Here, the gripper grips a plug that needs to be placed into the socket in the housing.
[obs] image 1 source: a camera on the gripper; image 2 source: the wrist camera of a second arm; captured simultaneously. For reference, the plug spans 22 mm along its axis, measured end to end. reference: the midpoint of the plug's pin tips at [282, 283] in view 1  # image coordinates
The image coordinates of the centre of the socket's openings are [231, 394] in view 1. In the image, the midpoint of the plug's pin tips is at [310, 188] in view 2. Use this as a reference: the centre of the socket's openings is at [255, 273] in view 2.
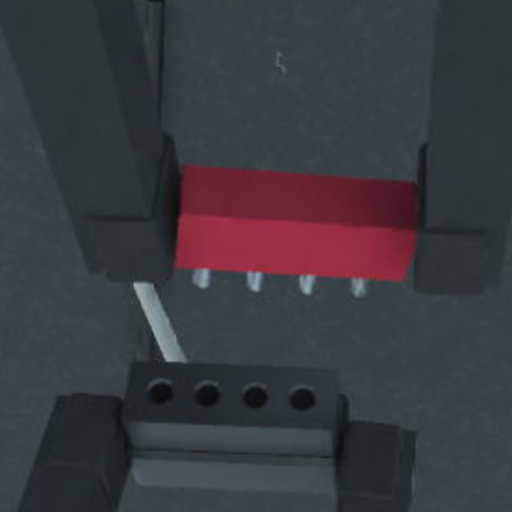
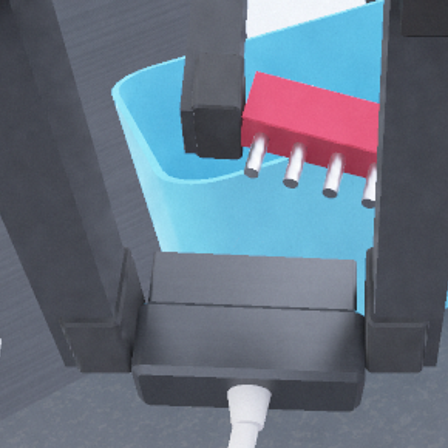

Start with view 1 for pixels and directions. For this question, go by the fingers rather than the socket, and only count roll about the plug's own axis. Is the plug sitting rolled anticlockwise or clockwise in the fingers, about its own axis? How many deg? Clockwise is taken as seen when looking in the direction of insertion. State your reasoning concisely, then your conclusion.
Across its leading end, its midline runs from [194, 278] to [368, 288]
Square in the fingers, that would run from [195, 271] to [368, 295]
So it's rolled about 6° anticlockwise
Answer: anticlockwise, 6°

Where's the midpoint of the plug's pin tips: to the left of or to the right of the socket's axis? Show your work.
Leading end at [282, 283], socket at [231, 394]
Gap along the axis ≈ 24.3 mm
Pushed straight in, it lands at [291, 361]
Its miss has a component of 64.4 px to the right
Scale that way ≈ 5.95 px/mm
Offset = 64.4 / 5.95 = 10.8 mm
Answer: right

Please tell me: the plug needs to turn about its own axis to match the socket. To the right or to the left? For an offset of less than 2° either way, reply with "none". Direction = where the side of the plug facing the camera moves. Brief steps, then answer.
Across its leading end, its midline runs from [194, 278] to [368, 288]
Matched to the socket, that would run from [195, 271] to [368, 295]
So it's rolled about 5° to the right
Answer: left

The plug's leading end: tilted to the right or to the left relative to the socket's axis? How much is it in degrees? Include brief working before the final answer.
Leading end at [282, 283]
20 mm back along its center line: [299, 206]
If it were straight, that would be at [273, 205]
The difference has a component of 25.7 px to the right
At about 7.18 px/mm, that's 25.7 / 7.18 = 3.6 mm
Its tail end leans asin(3.6 / 20) = 10° that way, so its leading end points to the left
Answer: left, 10°

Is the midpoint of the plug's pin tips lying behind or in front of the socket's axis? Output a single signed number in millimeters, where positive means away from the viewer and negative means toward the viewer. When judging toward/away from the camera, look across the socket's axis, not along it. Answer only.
4.3

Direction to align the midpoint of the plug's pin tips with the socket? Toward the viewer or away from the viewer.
toward

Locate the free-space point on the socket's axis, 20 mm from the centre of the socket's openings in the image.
[218, 333]

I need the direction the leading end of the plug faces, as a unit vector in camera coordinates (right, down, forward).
[-0.18, 0.56, 0.81]

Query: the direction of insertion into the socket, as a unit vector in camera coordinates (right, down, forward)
[0.00, 0.56, 0.83]

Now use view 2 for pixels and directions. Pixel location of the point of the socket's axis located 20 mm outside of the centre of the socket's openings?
[260, 183]

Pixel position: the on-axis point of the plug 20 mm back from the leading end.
[329, 113]

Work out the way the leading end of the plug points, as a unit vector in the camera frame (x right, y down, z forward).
[-0.19, 0.86, -0.47]

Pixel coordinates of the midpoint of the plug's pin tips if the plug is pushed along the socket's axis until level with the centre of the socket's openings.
[307, 294]
